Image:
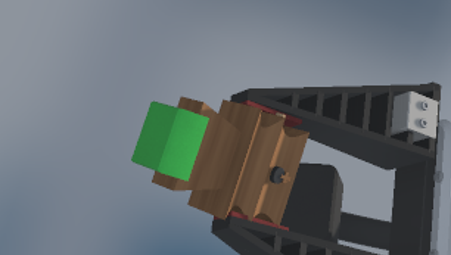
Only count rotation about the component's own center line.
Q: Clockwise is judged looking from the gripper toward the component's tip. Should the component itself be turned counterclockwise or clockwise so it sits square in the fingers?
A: Clockwise
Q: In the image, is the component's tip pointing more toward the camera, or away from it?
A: Toward
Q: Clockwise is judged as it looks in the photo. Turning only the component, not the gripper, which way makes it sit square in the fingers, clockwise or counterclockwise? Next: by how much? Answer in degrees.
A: Counterclockwise, 20°
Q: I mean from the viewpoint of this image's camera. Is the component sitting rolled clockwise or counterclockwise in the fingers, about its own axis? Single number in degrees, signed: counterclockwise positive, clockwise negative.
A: -20
